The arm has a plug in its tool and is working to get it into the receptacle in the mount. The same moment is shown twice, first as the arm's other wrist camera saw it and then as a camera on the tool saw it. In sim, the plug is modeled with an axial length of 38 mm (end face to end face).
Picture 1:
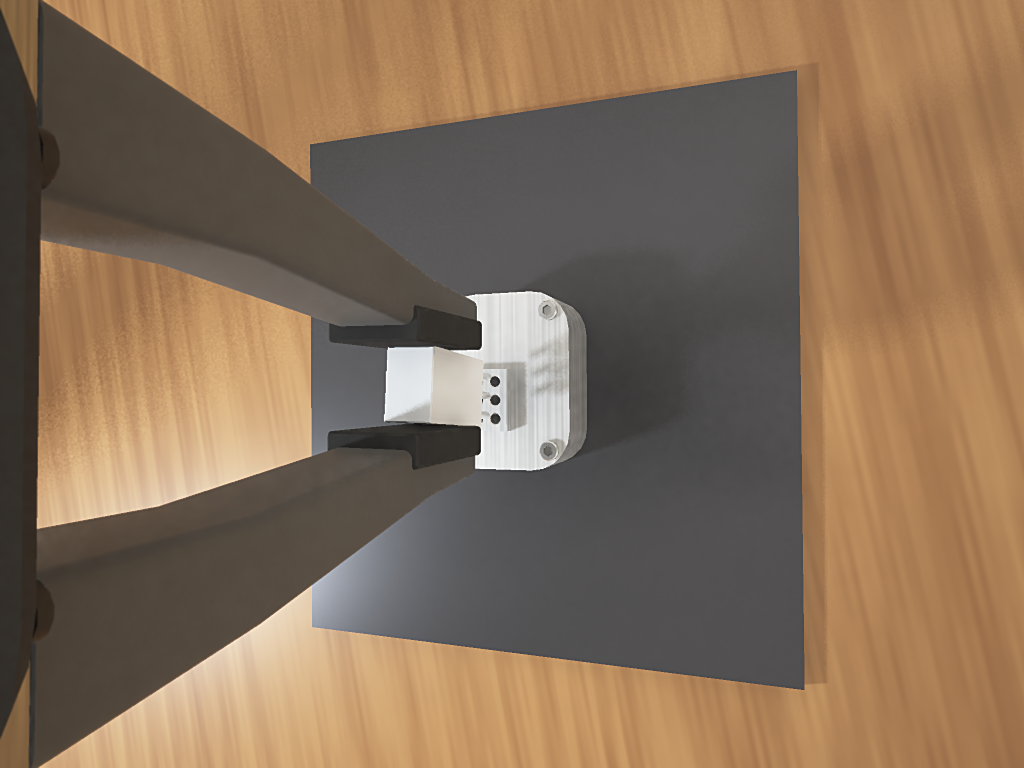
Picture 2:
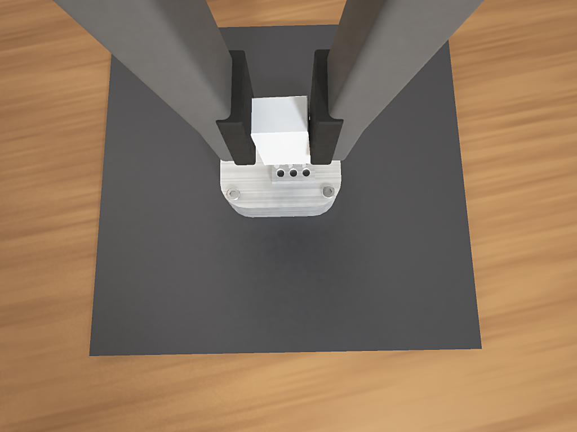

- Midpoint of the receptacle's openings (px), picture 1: [486, 400]
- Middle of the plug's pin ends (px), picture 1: [478, 395]
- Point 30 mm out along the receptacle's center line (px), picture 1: [438, 401]
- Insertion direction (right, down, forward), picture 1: [0.34, 0.01, 0.94]
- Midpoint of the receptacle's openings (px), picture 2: [293, 166]
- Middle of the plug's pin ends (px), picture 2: [289, 159]
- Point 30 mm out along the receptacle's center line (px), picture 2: [293, 137]
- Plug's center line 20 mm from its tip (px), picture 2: [285, 139]
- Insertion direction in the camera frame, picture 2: [0.01, 0.19, 0.98]
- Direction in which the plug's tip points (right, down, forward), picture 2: [0.08, 0.18, 0.98]
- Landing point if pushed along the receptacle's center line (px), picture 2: [290, 165]
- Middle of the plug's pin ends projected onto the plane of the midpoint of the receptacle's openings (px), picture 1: [488, 395]
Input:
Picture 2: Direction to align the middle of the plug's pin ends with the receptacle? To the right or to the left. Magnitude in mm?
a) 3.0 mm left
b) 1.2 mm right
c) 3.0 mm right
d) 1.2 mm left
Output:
b
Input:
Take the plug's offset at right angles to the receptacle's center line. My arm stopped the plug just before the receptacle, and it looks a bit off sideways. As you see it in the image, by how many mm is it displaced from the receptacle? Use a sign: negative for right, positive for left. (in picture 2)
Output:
+1.2 mm
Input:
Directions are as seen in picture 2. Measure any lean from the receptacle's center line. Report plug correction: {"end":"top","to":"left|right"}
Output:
{"end":"top","to":"right"}
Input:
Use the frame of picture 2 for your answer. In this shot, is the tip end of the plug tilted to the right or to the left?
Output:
It's tilted to the right.
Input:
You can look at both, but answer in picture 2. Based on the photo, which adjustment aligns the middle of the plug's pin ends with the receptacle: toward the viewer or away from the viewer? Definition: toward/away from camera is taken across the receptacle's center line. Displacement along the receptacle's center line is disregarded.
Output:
Toward
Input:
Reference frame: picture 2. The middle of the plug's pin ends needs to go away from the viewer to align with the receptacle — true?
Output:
No
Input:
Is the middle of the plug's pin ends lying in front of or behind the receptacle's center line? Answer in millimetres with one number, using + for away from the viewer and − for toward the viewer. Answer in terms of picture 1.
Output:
-0.7
